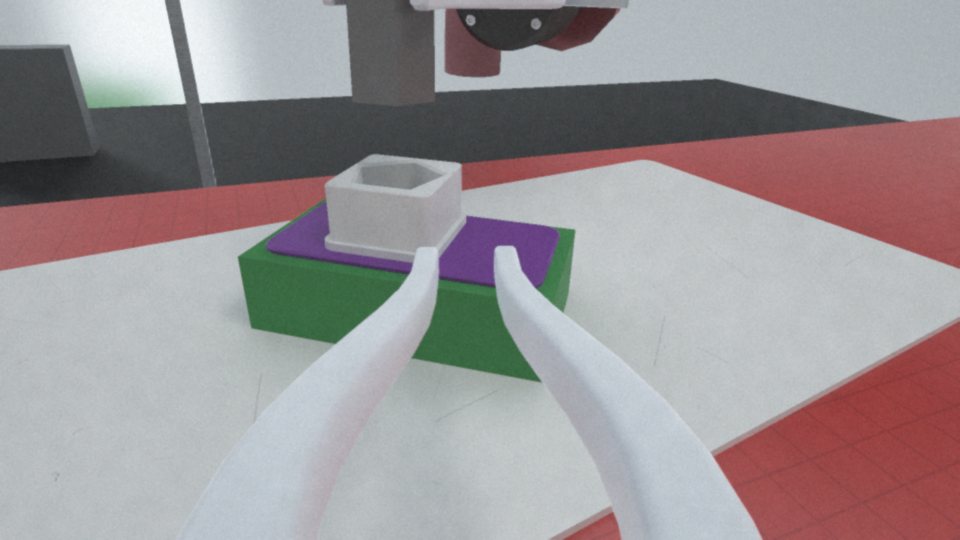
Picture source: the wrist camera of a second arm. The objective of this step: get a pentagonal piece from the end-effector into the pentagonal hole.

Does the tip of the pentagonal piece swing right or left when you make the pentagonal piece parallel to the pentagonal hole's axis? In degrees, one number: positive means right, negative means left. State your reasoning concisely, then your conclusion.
Tip at (392, 100)
30 mm back along its center line: (389, 3)
If it were straight, that would be at (388, 3)
The difference has a component of 0.7 px right
At about 3.17 px/mm, that's 0.7 / 3.17 = 0.2 mm
Its top leans asin(0.2 / 30) = 0° that way
Answer: 0
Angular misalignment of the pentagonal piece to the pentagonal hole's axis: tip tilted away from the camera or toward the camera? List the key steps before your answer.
If it were straight, the pentagonal piece would be seen about 79° from end-on
It's seen about 83° from end-on
Its top leans 83 - 79 = 4° away from the camera, so its tip points toward the camera
Answer: Toward
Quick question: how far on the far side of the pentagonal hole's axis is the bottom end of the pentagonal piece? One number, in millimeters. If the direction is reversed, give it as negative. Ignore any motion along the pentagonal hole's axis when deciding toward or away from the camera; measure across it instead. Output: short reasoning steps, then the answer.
Tip at (392, 100), pentagonal hole at (396, 173)
Gap along the axis ≈ 24.0 mm
Pushed straight in, it lands at (395, 168)
Its miss has a component of 5.0 px away from the camera
Scale that way ≈ 0.86 px/mm
Offset = 5.0 / 0.86 = 5.8 mm
Answer: 5.8
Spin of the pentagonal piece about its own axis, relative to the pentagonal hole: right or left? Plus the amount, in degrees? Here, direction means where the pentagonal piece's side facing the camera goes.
6 degrees left
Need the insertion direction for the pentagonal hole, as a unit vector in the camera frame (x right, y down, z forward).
[-0.02, 0.89, 0.46]
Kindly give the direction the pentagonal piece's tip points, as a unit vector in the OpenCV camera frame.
[-0.02, 0.92, 0.40]
